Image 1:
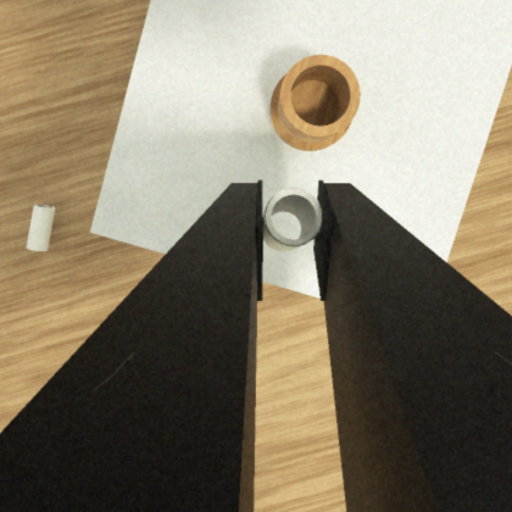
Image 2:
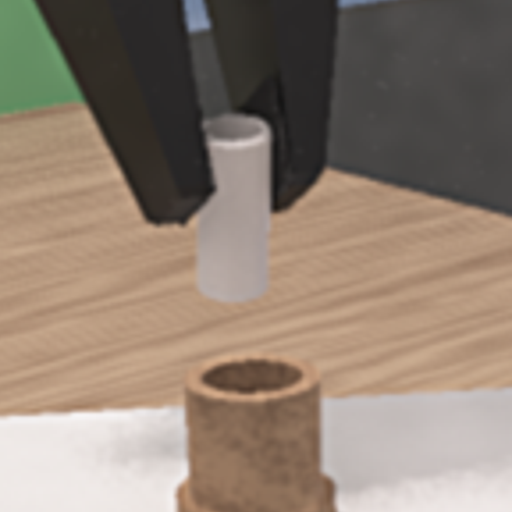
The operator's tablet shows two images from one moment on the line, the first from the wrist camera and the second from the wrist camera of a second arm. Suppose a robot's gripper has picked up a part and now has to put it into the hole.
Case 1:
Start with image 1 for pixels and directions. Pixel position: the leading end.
[283, 229]
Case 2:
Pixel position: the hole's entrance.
[320, 95]
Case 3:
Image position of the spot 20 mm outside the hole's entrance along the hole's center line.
[334, 75]
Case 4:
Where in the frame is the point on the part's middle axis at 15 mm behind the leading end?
[289, 222]
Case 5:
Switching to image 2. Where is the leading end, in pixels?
[232, 285]
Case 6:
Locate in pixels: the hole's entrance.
[251, 376]
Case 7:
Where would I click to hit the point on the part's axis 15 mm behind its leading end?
[233, 190]
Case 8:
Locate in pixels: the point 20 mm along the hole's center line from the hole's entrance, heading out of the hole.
[247, 228]
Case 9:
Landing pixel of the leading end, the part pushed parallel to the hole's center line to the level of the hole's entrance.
[233, 306]
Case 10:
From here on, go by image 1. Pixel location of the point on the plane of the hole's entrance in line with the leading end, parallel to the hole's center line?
[282, 227]
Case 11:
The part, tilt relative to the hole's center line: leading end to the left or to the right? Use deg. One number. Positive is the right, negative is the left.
-1
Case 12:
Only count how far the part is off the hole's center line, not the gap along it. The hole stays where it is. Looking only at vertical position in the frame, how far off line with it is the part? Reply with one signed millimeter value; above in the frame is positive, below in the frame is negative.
-30.6 mm
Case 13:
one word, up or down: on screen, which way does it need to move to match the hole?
up
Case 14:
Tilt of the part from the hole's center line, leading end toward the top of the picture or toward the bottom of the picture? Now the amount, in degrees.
11° down
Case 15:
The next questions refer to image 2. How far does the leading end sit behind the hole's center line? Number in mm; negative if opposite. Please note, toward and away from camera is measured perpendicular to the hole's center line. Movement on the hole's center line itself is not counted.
+31.8
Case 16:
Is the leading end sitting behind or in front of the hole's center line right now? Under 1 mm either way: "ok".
behind
